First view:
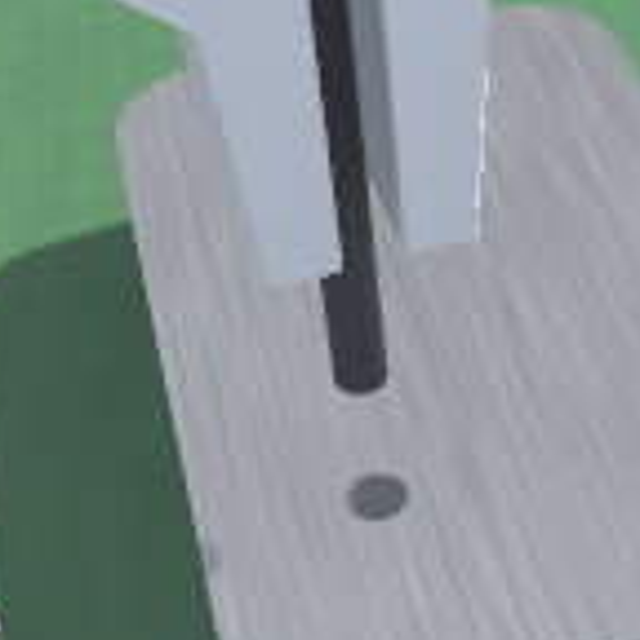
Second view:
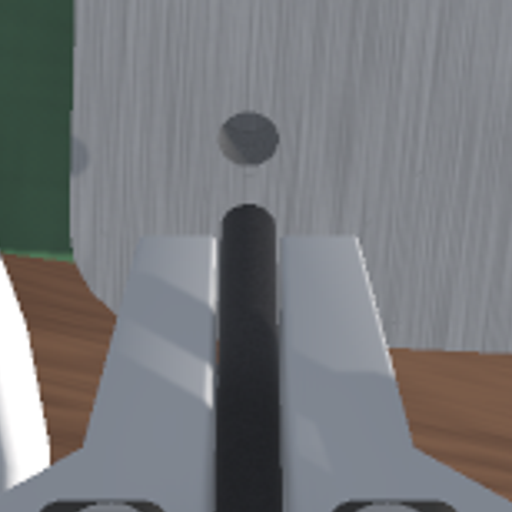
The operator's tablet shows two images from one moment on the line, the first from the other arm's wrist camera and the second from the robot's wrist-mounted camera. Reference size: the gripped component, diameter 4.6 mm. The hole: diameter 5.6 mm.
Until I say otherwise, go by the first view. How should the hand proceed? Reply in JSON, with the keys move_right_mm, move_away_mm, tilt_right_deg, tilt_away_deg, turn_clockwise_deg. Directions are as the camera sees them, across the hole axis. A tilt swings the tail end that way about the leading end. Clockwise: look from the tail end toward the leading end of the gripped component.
{"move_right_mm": 0.1, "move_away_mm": -0.3, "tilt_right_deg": 0, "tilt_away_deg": 0, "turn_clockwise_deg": 0}
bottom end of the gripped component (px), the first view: (360, 375)
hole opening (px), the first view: (376, 496)
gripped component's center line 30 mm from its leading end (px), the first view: (323, 75)
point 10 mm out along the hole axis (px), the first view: (367, 418)
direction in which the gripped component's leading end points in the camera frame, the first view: [0.08, 0.71, 0.70]
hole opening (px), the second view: (248, 139)
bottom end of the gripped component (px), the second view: (248, 228)
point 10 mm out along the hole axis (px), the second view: (248, 199)
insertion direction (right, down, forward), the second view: [0.00, -0.33, 0.95]
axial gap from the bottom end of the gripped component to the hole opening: 14.9 mm
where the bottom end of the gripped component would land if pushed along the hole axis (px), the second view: (248, 136)
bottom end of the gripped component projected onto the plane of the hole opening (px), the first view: (375, 494)
